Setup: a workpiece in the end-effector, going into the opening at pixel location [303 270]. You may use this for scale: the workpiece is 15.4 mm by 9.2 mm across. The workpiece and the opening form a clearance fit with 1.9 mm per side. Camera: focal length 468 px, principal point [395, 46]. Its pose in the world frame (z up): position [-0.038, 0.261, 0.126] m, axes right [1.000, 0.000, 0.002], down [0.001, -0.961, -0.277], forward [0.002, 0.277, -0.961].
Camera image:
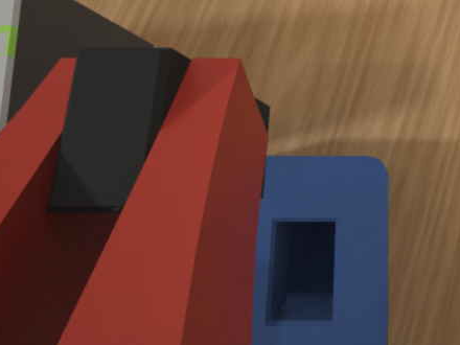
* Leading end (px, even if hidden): [241, 151]
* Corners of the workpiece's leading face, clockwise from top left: [223, 111], [267, 111], [260, 193], [214, 193]
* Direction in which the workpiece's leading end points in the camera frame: [0.00, 0.28, 0.96]
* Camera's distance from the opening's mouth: 11.1 cm
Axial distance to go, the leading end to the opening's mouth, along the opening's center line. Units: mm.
Hard to tell from nearly end-on: probably 17 to 29 mm. A look from the side would help.
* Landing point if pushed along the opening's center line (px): [275, 158]
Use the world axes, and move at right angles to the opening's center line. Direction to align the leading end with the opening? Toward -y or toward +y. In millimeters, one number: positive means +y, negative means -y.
-23.0
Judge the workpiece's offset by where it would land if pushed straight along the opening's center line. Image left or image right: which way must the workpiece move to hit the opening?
Image right
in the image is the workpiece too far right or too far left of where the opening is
too far left
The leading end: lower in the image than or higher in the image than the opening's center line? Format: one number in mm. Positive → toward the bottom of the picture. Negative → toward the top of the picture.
-23.0
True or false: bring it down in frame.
True
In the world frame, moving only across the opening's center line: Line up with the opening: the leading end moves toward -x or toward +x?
+x
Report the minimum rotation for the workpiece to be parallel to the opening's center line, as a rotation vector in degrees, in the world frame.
[0, 0, 0]
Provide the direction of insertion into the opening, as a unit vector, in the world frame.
[0.00, 0.00, -1.00]
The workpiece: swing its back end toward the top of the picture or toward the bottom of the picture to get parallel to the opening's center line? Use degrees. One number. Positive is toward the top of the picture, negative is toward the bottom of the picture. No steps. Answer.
0
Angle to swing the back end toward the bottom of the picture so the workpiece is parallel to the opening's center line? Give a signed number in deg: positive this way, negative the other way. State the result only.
0
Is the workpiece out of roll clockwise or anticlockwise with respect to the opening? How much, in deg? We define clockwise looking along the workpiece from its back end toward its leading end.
0 deg
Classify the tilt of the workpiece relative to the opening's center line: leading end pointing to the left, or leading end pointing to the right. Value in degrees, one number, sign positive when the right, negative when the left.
0
